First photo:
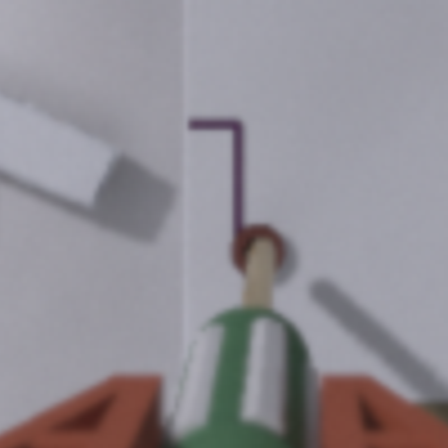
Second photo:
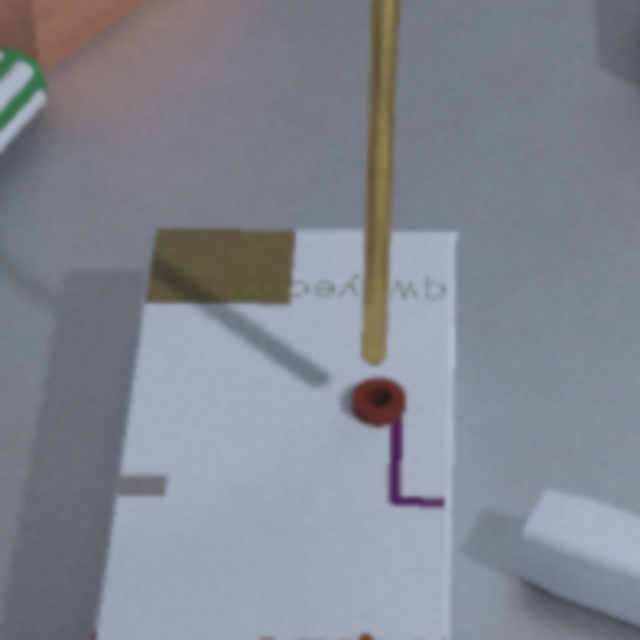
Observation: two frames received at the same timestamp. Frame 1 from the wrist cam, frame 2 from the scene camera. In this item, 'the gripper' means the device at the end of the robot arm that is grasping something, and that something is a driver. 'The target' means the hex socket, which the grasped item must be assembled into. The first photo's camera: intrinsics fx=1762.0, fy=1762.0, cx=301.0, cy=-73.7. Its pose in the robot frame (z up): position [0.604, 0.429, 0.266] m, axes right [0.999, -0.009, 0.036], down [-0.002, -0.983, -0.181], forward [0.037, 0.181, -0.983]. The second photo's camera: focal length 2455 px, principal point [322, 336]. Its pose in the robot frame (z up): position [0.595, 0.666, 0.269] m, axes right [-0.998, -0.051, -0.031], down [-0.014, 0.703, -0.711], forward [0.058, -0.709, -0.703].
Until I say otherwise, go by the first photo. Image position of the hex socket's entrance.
[258, 251]
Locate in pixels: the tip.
[263, 251]
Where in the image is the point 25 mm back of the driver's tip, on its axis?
[258, 290]
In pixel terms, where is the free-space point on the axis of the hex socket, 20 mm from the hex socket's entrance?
[259, 251]
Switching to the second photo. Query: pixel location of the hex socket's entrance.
[378, 396]
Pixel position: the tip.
[373, 359]
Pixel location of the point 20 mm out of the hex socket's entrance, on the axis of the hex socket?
[376, 292]
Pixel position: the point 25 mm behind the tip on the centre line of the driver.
[378, 202]
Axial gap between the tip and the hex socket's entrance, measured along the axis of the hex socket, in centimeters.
0.72 cm
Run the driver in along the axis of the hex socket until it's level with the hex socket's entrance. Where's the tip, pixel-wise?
[374, 396]
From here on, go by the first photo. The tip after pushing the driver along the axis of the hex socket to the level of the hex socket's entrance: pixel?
[262, 251]
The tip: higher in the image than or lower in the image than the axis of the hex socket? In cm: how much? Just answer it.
0.00 cm
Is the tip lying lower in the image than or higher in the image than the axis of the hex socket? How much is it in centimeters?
0.00 cm
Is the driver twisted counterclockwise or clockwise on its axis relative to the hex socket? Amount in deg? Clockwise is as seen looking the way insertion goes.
Can't tell exactly from this view: probably between 23° clockwise and 16° counterclockwise. A closer look or another angle would help.
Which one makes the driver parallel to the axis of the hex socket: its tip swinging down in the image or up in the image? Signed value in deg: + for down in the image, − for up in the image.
10
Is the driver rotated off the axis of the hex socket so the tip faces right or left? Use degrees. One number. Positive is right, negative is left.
2
